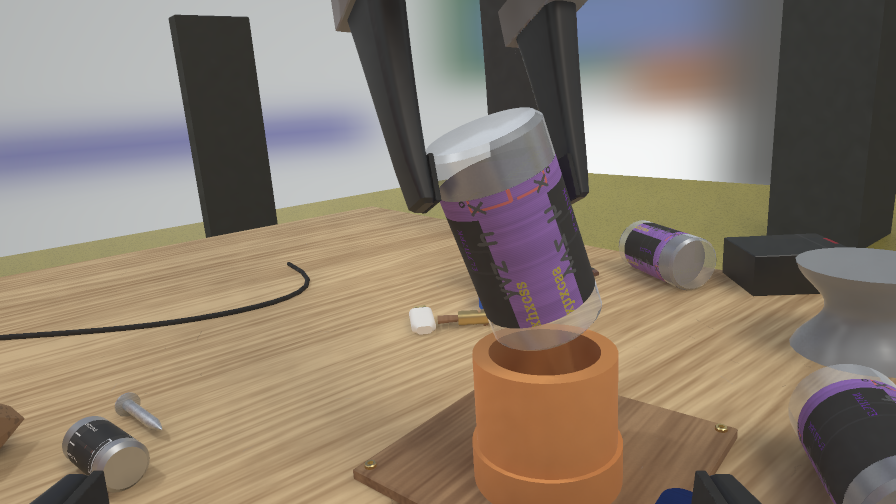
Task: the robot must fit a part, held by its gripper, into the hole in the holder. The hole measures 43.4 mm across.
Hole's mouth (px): (543, 350)
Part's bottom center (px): (547, 319)
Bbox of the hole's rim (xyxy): [488, 329, 601, 375]
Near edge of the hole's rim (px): (544, 375)
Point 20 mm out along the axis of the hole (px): (542, 301)
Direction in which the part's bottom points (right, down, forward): [0.36, 0.85, 0.38]
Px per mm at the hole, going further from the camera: 1.1

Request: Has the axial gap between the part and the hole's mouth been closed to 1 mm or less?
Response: No
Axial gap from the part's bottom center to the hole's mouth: 14 mm
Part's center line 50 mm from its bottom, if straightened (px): (544, 188)
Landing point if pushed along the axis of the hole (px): (548, 352)
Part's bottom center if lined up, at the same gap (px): (543, 317)

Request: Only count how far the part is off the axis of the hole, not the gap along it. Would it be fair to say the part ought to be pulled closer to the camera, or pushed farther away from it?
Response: pushed

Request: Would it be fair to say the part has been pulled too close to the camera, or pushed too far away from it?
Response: pulled

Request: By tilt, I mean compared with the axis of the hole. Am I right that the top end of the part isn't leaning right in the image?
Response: Yes

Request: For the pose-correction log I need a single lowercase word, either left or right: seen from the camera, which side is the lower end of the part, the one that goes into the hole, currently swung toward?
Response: right

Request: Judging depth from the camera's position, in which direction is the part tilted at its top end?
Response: Toward the camera's position

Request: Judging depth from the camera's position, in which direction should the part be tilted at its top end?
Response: Away from the camera's position
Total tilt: 19°
